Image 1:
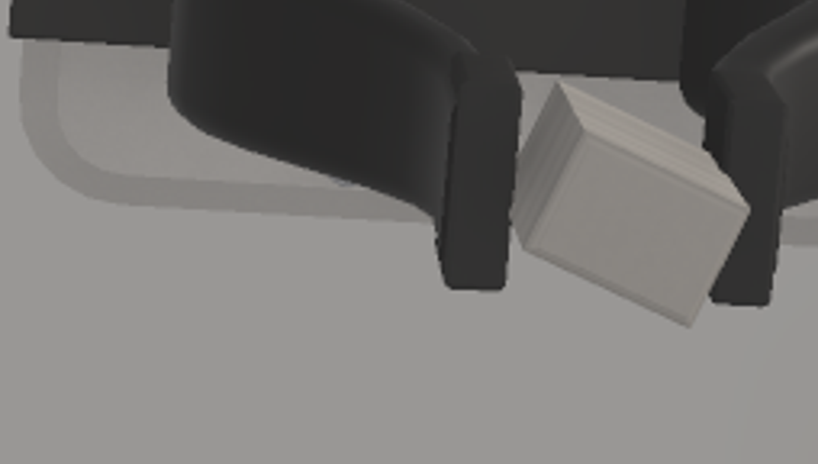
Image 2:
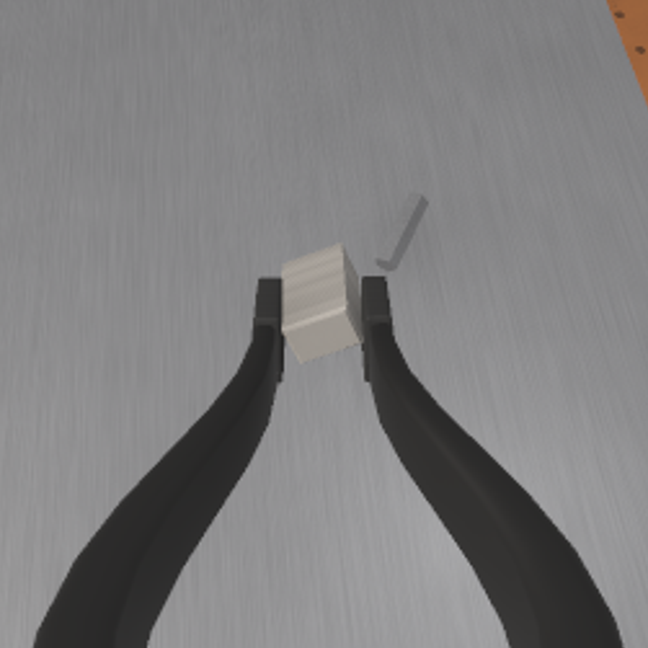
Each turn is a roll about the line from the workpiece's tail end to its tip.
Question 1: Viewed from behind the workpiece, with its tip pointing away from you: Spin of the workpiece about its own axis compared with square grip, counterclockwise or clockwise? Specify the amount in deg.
counterclockwise, 22 degrees
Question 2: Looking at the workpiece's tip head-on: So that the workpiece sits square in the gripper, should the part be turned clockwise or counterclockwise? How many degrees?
counterclockwise, 22 degrees
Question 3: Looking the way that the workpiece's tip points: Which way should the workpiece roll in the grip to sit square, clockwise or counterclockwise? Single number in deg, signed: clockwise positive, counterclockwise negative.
22
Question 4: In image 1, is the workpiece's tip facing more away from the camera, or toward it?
toward
